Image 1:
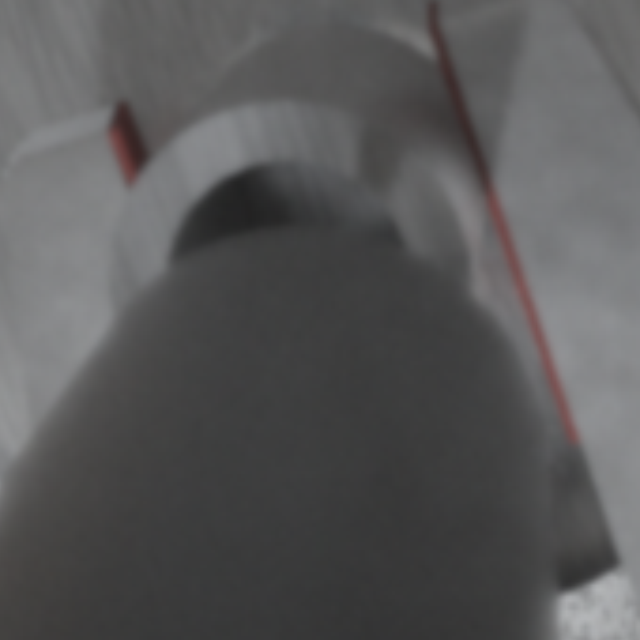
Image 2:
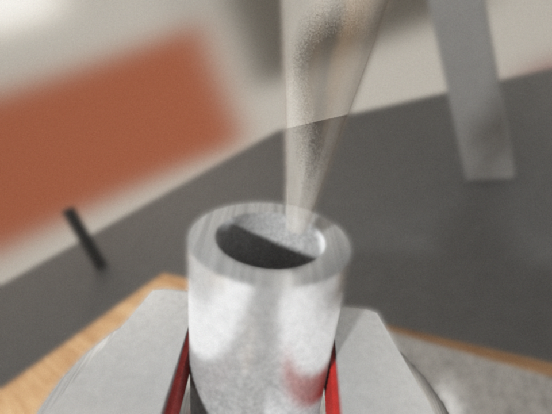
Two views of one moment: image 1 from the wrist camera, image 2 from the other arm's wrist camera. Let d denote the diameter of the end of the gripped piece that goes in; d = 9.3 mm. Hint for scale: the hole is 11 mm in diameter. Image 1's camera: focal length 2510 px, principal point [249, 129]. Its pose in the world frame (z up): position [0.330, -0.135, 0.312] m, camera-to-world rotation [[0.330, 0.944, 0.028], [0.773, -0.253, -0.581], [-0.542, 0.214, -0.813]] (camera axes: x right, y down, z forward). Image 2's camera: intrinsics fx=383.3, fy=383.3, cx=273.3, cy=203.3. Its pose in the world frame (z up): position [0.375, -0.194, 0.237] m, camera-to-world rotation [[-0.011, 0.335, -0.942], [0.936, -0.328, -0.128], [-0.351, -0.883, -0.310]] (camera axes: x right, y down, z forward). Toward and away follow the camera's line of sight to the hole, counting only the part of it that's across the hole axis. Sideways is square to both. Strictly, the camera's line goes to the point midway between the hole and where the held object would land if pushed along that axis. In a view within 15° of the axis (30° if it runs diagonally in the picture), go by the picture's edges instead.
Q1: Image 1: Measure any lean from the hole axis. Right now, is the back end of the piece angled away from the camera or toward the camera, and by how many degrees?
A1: Toward the camera, 3 degrees

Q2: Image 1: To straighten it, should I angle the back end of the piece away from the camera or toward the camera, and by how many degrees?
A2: Away from the camera, 3 degrees
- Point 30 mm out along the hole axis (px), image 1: [191, 502]
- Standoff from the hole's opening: 2.1 mm
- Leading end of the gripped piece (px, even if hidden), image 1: [348, 312]
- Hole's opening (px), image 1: [288, 281]
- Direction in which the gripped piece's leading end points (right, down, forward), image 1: [0.10, -0.14, 0.99]
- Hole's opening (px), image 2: [270, 237]
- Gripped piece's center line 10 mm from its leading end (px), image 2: [314, 123]
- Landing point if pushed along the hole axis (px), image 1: [352, 300]
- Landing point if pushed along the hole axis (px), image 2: [294, 248]

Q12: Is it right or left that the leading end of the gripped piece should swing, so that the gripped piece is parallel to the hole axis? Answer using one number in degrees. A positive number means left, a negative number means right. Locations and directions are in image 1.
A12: 0
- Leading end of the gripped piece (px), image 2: [296, 229]

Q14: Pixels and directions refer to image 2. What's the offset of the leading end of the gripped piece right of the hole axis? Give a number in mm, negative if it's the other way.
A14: +2.5

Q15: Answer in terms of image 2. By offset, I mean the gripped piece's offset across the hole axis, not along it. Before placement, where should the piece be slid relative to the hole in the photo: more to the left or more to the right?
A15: It should be slid more to the left.
